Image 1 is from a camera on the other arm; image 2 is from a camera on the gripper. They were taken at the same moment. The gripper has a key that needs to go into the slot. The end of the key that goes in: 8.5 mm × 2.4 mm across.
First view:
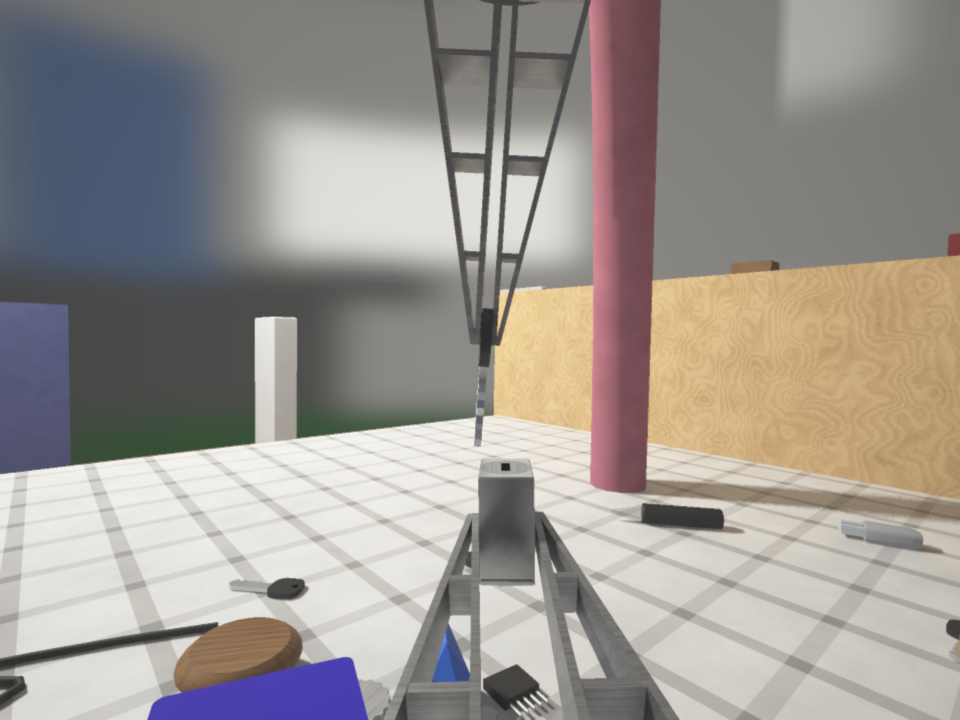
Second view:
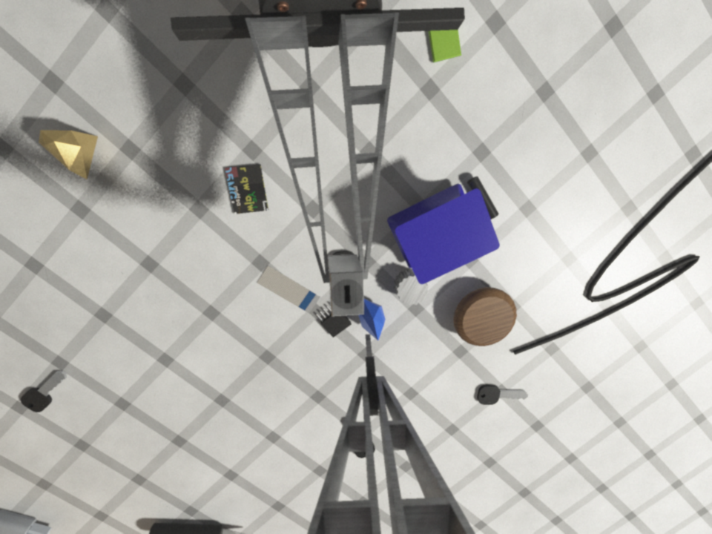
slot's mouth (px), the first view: (505, 467)
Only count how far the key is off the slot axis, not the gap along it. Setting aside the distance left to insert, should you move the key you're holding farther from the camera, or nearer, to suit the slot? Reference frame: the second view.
Nearer
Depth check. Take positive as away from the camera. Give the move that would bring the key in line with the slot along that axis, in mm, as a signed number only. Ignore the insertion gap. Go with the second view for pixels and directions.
-23.7
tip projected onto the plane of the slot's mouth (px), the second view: (367, 338)
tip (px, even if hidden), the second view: (368, 339)
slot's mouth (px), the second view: (347, 294)
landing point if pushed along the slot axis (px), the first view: (477, 449)
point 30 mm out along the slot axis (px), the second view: (353, 324)
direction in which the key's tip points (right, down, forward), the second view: [-0.01, -0.30, 0.95]
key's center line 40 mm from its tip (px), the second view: (372, 392)
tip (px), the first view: (477, 445)
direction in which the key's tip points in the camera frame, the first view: [-0.08, 1.00, 0.05]
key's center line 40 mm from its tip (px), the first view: (486, 323)
